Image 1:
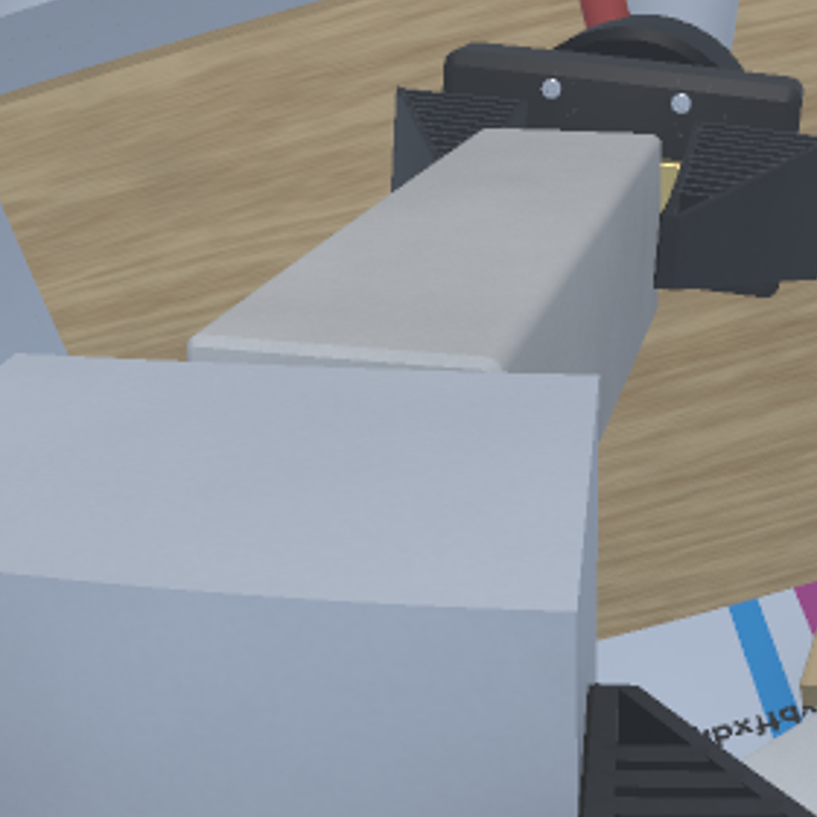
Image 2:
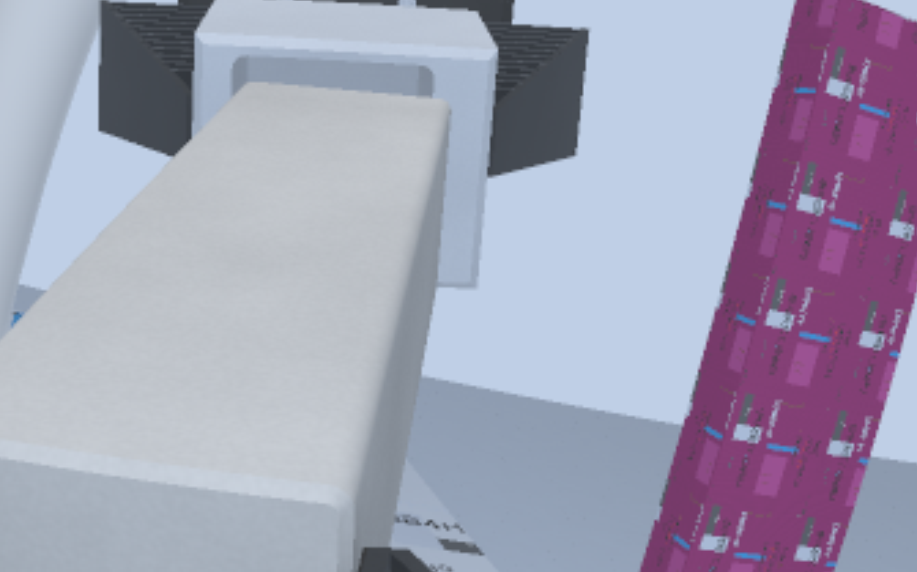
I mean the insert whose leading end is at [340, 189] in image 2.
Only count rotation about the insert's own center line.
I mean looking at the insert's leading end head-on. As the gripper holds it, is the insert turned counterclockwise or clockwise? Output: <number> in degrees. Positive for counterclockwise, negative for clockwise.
4
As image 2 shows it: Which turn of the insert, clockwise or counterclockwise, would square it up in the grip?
counterclockwise
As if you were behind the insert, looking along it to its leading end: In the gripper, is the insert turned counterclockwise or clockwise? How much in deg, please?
4° clockwise
